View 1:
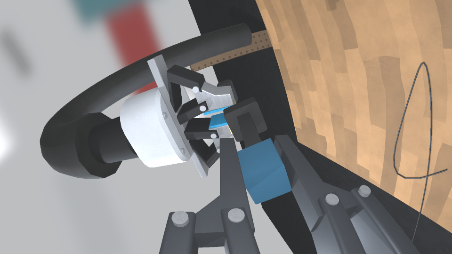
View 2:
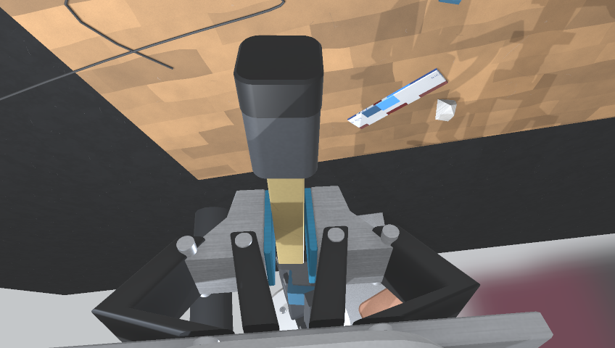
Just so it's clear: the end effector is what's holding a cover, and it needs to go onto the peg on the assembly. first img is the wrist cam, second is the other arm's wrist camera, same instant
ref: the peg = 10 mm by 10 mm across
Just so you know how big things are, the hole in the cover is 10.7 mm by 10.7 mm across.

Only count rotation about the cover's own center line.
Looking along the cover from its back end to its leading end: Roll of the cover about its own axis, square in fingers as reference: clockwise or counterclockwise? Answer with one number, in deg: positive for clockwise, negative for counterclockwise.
-24
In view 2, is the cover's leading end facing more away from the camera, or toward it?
Toward
